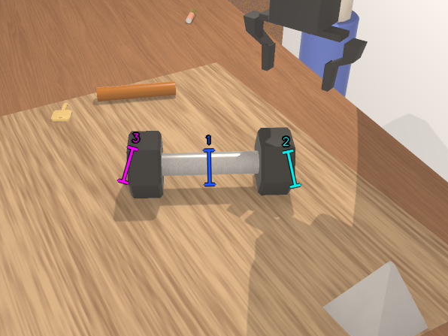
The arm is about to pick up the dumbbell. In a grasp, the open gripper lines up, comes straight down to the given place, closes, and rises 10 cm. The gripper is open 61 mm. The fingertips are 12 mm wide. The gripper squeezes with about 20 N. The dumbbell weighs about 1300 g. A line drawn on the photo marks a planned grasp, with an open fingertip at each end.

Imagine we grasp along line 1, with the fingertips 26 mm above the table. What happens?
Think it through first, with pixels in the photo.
Open fingertips: [209, 184] and [208, 150]
Way in: clear.
The fingers overlap it by 16 mm from their tips.
Width at the pads: 23 mm
Once gripped, the pads press on it head-on.
Weight: about 1300 g
Center of mass: [210, 163], 1 mm horizontally from the middle of where it's gripped
The pads can hold that.
Answer: It's held firmly, and lifts cleanly.
